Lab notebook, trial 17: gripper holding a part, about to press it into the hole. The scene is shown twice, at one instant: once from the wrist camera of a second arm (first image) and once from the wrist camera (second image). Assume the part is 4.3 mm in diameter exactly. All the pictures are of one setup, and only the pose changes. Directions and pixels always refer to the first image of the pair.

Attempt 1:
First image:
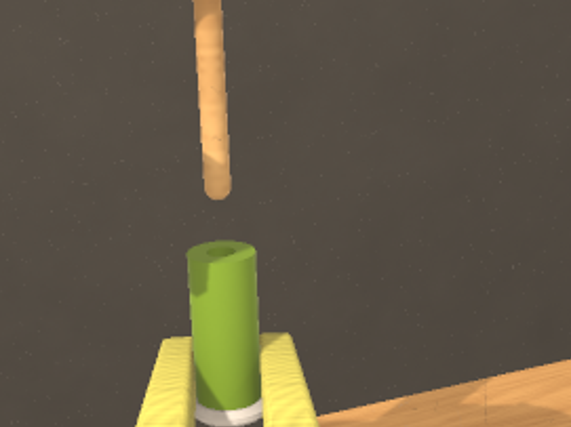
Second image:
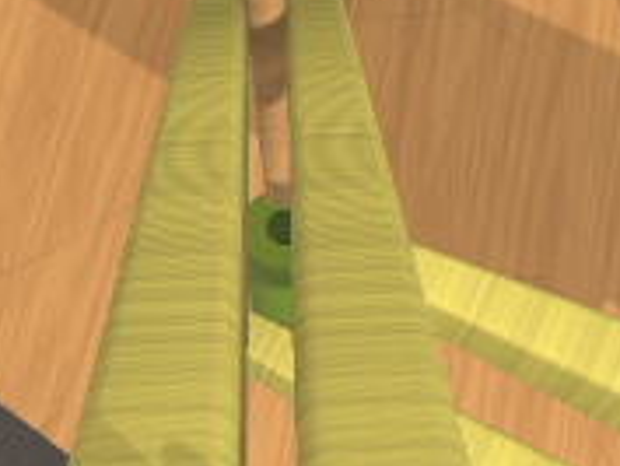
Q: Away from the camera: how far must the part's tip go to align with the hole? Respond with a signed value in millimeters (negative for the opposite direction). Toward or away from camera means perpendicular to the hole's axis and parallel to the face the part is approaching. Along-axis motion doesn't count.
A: 0.0
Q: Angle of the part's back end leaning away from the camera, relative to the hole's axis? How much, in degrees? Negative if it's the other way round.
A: 0

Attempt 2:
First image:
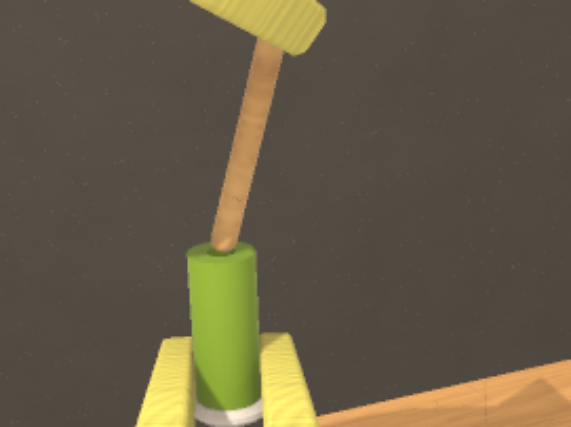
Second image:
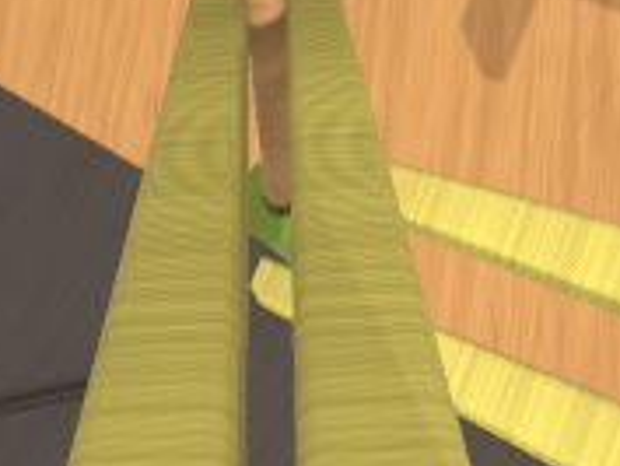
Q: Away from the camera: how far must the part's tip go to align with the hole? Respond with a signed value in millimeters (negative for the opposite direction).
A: 0.0
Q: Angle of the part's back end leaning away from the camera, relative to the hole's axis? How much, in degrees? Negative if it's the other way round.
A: -9

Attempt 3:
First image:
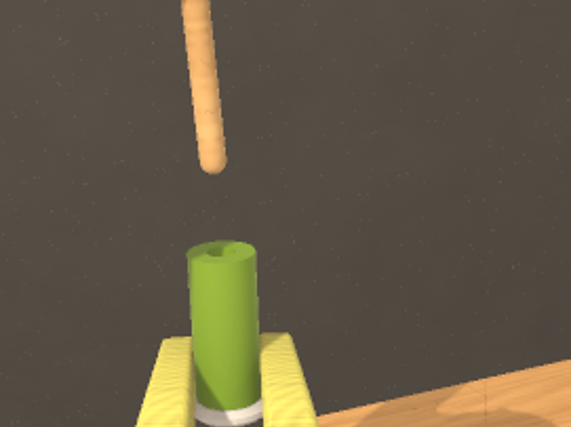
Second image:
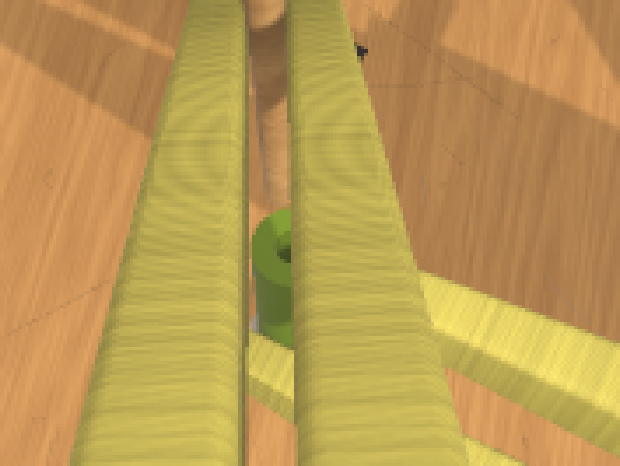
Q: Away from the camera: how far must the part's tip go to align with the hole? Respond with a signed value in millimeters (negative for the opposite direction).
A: -1.1
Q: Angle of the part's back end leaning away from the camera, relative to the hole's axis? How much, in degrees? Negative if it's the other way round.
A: -1

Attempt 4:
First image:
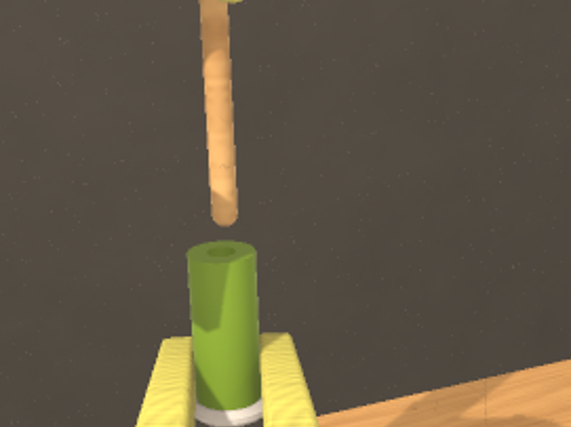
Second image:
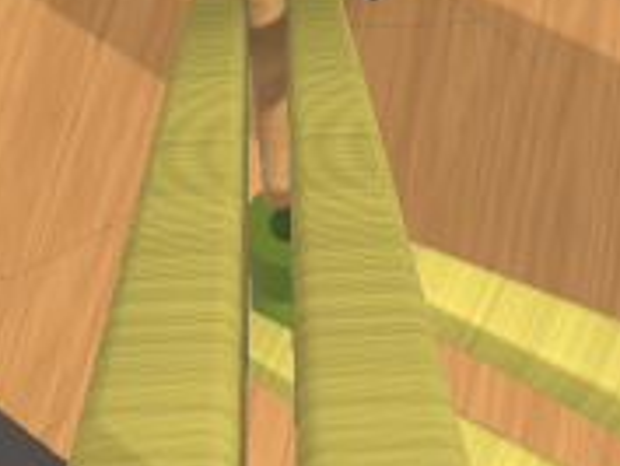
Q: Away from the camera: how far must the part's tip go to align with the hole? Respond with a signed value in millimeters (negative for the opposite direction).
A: -1.2
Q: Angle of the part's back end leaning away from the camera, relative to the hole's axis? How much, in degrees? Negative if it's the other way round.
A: 0
